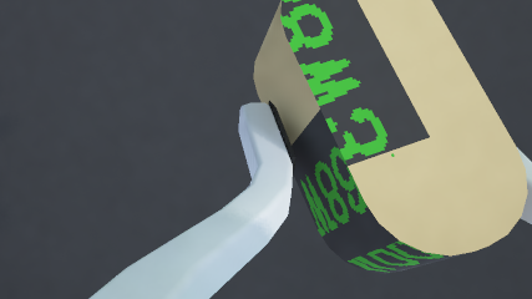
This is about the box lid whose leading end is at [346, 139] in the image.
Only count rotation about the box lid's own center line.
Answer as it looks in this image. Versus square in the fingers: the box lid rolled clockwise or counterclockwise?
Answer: counterclockwise
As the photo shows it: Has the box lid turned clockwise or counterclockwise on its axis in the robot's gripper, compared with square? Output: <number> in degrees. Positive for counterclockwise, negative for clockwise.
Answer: 19
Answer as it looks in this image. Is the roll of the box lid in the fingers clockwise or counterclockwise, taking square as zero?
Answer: counterclockwise
